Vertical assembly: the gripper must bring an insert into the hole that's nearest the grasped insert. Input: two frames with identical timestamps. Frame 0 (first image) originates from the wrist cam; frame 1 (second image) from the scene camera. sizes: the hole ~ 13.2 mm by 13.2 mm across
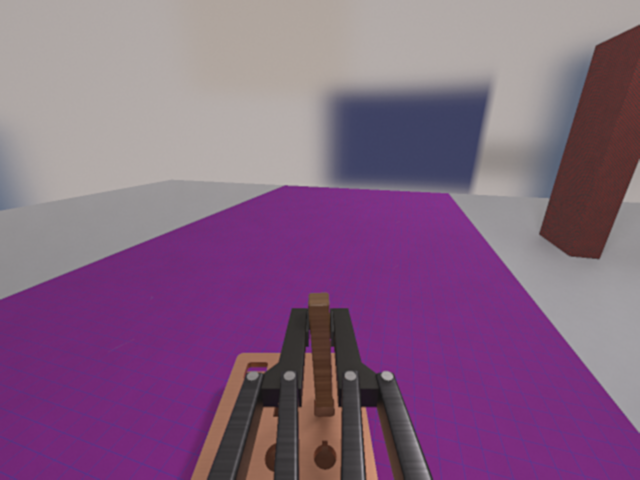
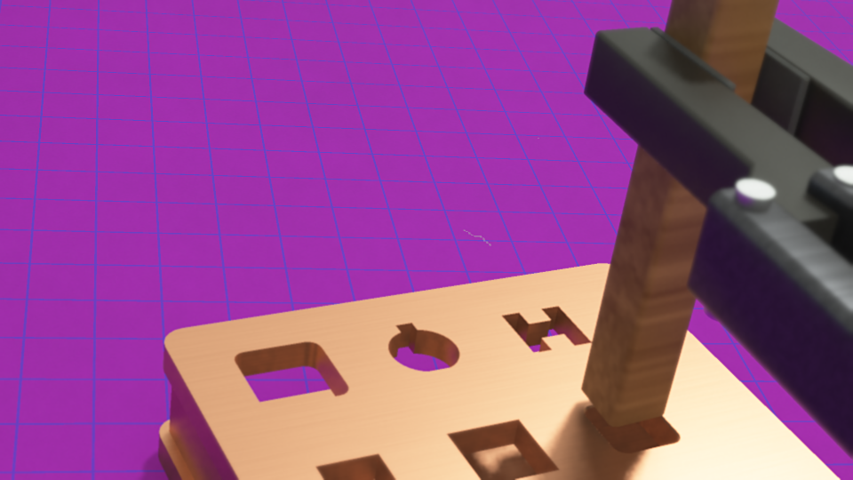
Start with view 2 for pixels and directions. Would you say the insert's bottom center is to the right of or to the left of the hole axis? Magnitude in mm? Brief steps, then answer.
Bottom at (621, 403), hole at (631, 424)
Gap along the axis ≈ 1.6 mm
Pushed straight in, it lands at (619, 410)
Its miss has a component of 14.8 px to the left
Scale that way ≈ 5.76 px/mm
Offset = 14.8 / 5.76 = 2.6 mm
Answer: left, 2.6 mm

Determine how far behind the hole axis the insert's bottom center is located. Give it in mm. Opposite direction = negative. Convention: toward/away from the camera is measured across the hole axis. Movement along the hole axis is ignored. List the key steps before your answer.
View 2: bottom at (621, 403), hole at (631, 424)
View 1: bottom at (324, 399), hole at (324, 406)
Let g be the gap along the axis, d the offset away from view 2's camera, and s the offset to the right in view 2
s ≈ -2.6 mm
In view 2 it looks 3.1 mm out along the axis: 0.81 g + 0.58 d = 3.1
In view 1 it looks -0.1 mm across the axis (right is positive): 0.64 d + 0.77 s = -0.1
Solving: g = 1.7 mm, d = 3.0 mm
Answer: 3.0

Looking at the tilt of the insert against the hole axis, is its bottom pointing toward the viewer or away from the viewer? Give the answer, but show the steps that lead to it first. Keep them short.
Bottom at (621, 403)
50 mm back along its center line: (682, 164)
If it were straight, that would be at (683, 153)
The difference has a component of 10.3 px toward the viewer
At about 2.75 px/mm, that's 10.3 / 2.75 = 3.7 mm
Its top leans asin(3.7 / 50) = 4° that way, so its bottom points away from the viewer
Answer: away
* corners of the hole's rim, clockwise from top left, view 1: (314, 397), (333, 397), (334, 416), (314, 416)
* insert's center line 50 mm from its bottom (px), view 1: (321, 343)
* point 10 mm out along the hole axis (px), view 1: (324, 395)
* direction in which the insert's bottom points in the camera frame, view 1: [0.04, 0.91, 0.41]
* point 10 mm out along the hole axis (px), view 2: (643, 378)
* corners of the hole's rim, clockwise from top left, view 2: (580, 408), (642, 395), (683, 440), (620, 454)
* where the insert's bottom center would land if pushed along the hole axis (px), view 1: (324, 401)

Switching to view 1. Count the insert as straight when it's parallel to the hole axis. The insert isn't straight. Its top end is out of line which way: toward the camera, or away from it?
toward
